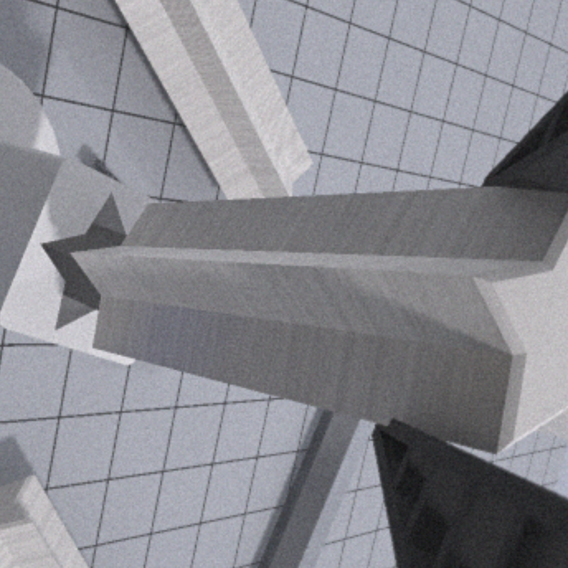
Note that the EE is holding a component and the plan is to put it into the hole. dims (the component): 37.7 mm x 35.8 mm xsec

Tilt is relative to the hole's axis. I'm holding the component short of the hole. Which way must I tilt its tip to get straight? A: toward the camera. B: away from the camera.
A
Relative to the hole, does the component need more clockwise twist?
No.
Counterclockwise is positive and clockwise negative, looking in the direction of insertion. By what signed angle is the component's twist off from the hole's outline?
-3°
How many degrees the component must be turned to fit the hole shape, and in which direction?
3° counterclockwise
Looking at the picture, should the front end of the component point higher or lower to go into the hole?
higher
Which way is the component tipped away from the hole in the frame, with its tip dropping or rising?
dropping
